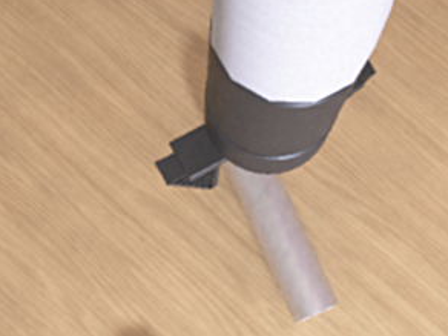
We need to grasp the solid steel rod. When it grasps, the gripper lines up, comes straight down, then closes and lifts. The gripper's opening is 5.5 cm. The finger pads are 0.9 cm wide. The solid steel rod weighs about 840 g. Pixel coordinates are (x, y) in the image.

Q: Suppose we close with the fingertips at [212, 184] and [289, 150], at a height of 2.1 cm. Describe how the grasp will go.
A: It slips out of the fingers as they lift.
